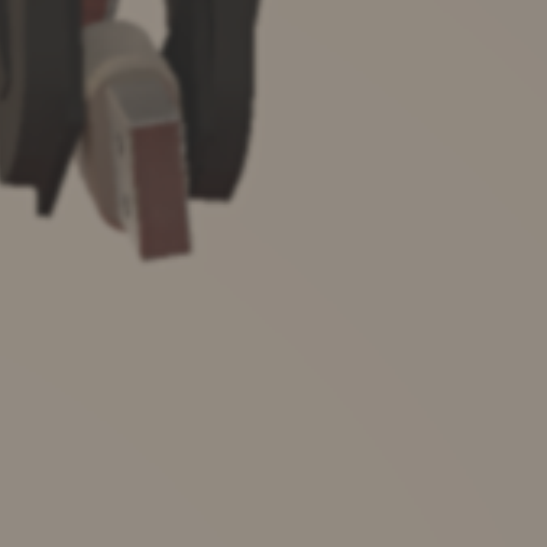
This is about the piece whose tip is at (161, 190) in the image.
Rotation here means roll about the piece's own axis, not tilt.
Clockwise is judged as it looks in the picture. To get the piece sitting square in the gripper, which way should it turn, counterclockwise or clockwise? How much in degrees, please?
Clockwise, 14°
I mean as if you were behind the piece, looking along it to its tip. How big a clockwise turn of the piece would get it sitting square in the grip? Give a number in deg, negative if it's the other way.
-14
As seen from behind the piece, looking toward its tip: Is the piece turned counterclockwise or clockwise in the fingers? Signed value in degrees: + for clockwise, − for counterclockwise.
+14
